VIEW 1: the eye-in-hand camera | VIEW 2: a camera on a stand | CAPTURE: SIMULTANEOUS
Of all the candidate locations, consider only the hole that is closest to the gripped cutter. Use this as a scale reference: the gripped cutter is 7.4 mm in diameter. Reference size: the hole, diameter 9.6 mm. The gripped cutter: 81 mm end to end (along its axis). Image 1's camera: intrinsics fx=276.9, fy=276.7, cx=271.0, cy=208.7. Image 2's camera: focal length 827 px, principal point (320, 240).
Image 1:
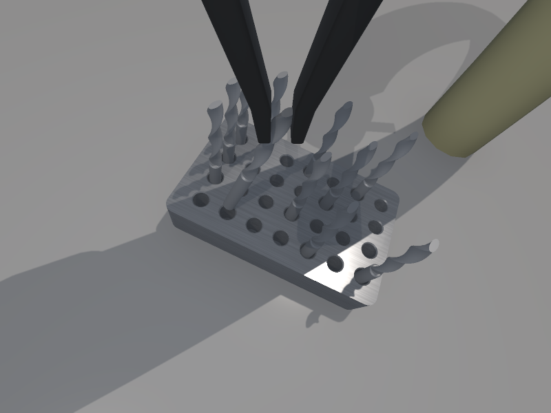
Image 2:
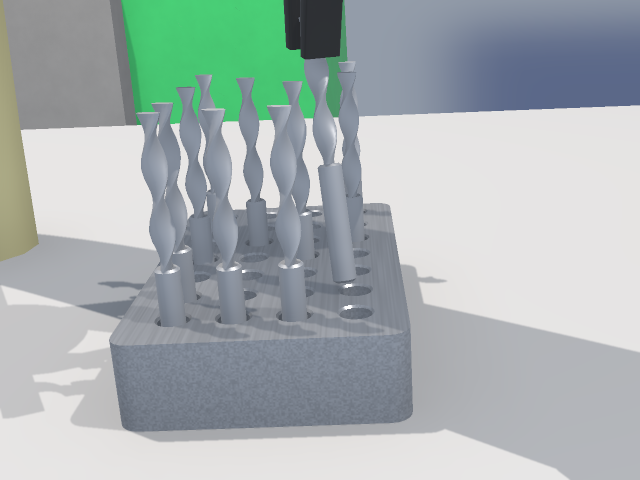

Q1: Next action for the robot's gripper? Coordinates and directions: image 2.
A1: Swing the gripped cutter's rear end 5° right and 12° toward the camera, pivoting on its lower end. Move the gripped cutter 3.1 mm right and 0.8 mm away from the camera. Then slide it straight in.
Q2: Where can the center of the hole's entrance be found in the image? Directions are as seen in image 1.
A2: (227, 211)
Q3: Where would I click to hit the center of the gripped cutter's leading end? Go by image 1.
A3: (228, 204)
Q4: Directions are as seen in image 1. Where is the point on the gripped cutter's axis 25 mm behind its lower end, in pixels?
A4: (241, 185)
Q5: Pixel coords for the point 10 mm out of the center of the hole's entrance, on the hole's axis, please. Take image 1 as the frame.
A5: (228, 204)
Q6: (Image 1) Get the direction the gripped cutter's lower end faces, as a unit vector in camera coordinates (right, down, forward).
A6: [-0.39, 0.39, 0.83]
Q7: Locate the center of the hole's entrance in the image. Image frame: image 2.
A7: (355, 289)
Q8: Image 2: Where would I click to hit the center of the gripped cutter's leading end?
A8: (345, 281)
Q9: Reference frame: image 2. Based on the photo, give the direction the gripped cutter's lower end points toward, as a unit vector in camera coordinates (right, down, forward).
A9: [0.14, 0.99, 0.10]
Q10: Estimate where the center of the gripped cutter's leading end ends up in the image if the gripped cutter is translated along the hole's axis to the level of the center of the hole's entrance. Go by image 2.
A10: (345, 291)
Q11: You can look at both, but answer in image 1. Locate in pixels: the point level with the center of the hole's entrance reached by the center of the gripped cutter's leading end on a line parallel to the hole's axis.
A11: (228, 207)
